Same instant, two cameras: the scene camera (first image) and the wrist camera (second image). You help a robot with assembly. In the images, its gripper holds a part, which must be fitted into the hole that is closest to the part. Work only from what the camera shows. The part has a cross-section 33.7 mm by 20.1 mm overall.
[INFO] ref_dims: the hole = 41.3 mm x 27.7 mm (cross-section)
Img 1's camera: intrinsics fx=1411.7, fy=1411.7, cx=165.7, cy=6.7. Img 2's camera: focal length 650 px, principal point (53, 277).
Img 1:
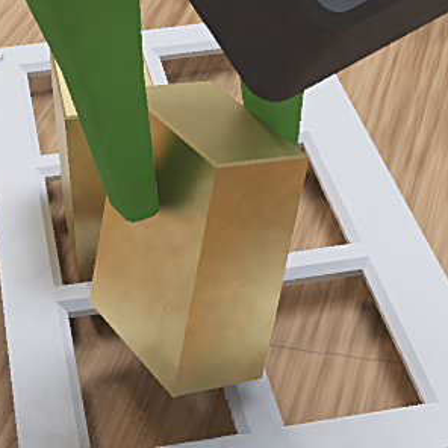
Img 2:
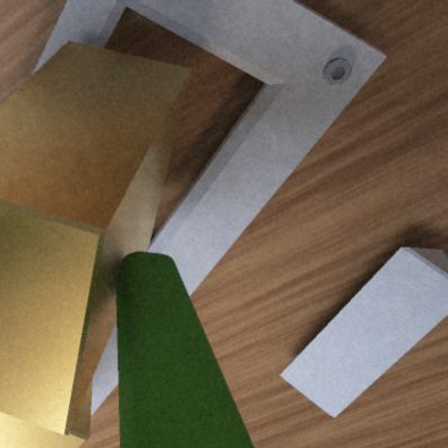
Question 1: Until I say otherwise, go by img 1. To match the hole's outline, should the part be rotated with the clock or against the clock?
with
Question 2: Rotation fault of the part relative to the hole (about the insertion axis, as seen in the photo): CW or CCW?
CCW
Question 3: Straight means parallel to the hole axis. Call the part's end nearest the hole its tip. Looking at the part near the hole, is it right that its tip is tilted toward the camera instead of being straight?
Yes
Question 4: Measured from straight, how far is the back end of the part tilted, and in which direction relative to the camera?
8.8°, away from the camera
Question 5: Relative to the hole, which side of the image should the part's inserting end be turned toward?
Right
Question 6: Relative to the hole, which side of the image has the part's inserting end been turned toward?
Left
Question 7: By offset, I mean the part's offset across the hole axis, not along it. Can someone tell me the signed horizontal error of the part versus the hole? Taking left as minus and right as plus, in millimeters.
+5.2 mm
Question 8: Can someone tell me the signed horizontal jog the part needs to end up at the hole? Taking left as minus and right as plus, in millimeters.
-5.2 mm
